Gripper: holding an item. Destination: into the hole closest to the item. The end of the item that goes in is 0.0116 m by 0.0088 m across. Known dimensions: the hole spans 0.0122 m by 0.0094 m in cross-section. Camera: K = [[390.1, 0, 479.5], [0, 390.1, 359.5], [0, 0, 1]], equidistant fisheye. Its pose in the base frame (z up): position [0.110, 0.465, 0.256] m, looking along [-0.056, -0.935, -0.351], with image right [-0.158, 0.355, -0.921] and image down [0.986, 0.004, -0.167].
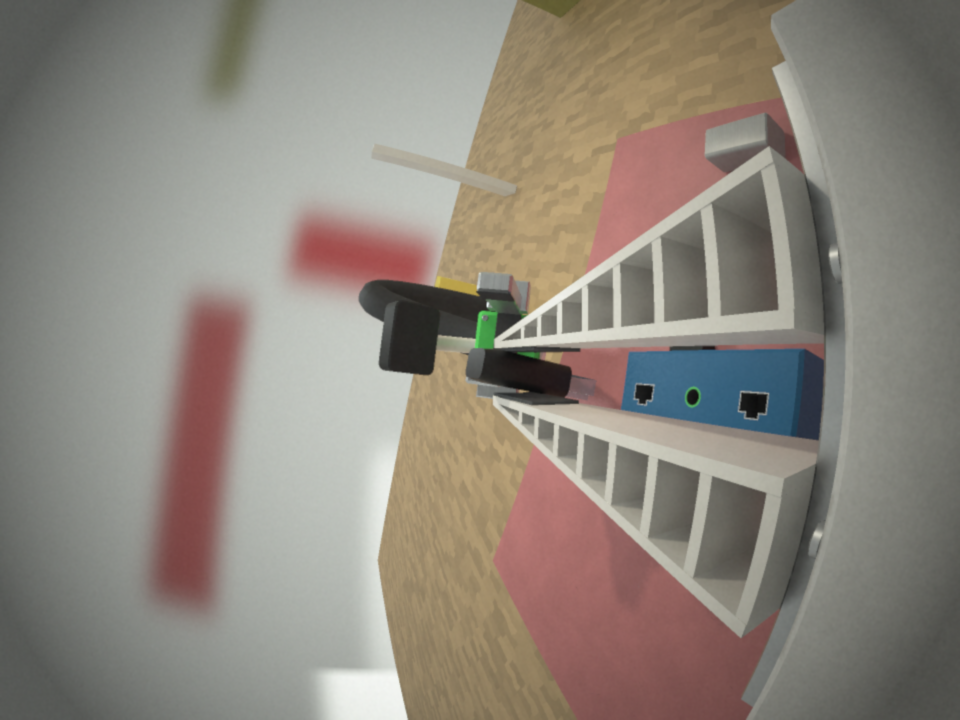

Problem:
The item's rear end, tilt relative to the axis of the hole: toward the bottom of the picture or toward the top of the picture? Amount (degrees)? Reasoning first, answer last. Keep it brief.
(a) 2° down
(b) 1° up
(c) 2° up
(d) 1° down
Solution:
Leading end at (586, 387)
50 mm back along its center line: (482, 364)
If it were straight, that would be at (476, 368)
The difference has a component of 4.6 px toward the top of the picture
At about 2.78 px/mm, that's 4.6 / 2.78 = 1.7 mm
Its rear end leans asin(1.7 / 50) = 2° that way, so its leading end points toward the bottom of the picture
Answer: c
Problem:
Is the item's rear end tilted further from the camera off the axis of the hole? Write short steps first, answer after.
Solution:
If it were straight, the item would be seen about 53° from end-on
It's seen about 48° from end-on
Its rear end leans 53 - 48 = 5° nearer to the camera, so its leading end points further from the camera
Answer: no
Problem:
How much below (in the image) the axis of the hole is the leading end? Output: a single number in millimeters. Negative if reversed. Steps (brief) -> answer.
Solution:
Leading end at (586, 387), hole at (643, 392)
Gap along the axis ≈ 38.3 mm
Pushed straight in, it lands at (648, 397)
Its miss has a component of 4.4 px toward the bottom of the picture
Scale that way ≈ 2.09 px/mm
Offset = 4.4 / 2.09 = 2.1 mm
Answer: 2.1
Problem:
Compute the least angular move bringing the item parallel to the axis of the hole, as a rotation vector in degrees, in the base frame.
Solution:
[5, 2, 0]
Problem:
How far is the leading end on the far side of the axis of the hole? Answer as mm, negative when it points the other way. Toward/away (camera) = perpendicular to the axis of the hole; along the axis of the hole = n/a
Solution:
-3.6
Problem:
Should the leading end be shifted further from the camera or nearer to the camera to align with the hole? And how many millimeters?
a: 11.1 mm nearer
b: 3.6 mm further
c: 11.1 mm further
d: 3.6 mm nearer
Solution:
b
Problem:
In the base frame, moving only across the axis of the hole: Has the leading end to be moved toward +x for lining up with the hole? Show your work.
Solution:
Move toward the bottom of the picture ≈ -2.1 mm, along [1.00, -0.04, 0.00]
Move further from the camera ≈ 3.6 mm, along [-0.04, -1.00, 0.00]
x: -2.1 × 1.0 + 3.6 × -0.04 = -2.2 mm
Answer: no
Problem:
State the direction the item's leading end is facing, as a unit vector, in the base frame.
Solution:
[0.03, -0.09, -1.00]
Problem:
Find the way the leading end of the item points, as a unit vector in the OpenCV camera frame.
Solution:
[0.88, 0.20, 0.43]
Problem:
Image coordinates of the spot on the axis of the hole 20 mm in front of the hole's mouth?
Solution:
(613, 386)
